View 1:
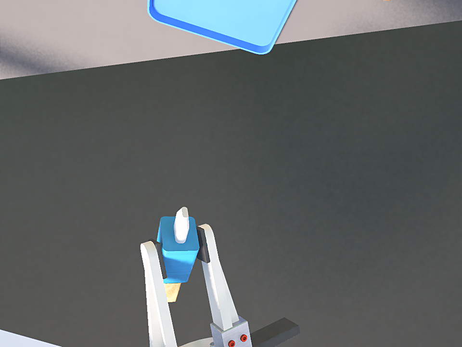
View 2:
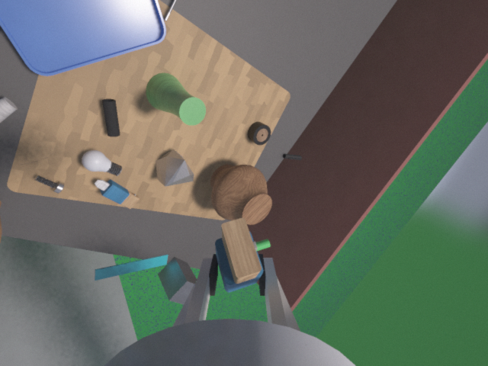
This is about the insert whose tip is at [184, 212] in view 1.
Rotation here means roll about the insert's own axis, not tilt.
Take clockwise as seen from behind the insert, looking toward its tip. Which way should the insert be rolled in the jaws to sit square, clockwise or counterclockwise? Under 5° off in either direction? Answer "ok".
clockwise
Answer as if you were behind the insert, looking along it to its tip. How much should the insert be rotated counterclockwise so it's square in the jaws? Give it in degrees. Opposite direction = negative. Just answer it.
-17.9
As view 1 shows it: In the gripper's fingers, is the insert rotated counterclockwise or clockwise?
clockwise
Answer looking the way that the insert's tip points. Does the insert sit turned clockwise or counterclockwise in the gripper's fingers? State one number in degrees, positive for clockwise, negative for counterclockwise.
-17.9
